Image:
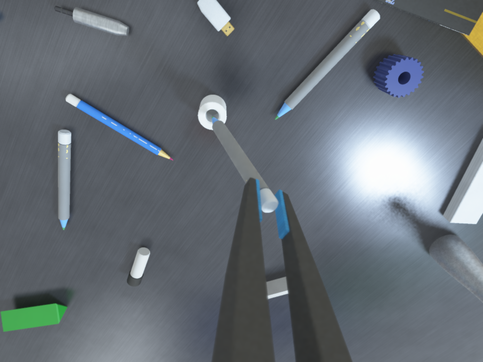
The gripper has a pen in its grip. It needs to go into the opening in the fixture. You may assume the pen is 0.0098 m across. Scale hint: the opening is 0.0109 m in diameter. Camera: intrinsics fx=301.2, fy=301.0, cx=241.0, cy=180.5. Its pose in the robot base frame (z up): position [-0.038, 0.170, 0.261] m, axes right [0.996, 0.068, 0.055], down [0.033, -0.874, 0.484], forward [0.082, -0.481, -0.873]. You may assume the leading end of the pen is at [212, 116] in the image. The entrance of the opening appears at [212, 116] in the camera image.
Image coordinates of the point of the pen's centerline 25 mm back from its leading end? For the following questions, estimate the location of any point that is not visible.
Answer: [221, 131]
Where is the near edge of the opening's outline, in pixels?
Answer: [212, 109]
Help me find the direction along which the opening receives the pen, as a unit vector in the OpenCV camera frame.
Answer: [-0.06, -0.48, 0.87]
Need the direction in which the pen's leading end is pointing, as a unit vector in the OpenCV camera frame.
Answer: [-0.36, -0.59, 0.72]
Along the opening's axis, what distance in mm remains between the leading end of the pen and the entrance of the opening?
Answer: Unclear at this size: roughly 0 to 4 mm. A closer look would help.
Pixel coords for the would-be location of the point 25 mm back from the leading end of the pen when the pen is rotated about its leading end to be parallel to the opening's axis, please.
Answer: [211, 127]
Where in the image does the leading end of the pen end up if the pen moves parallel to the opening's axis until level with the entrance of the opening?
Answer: [212, 116]
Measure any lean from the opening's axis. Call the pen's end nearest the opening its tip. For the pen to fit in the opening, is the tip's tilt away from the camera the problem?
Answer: No
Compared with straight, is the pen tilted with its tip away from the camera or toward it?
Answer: It's tilted with its tip toward the camera.
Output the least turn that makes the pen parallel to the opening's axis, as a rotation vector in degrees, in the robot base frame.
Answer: [-8, -18, 0]
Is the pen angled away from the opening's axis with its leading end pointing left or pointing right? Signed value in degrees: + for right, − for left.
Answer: -19
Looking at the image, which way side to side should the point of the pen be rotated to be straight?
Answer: Right
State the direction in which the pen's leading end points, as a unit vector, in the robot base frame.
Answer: [-0.31, 0.15, -0.94]
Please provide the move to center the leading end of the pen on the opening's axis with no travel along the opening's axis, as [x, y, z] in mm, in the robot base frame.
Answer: [0.0, 0.0, 0.0]
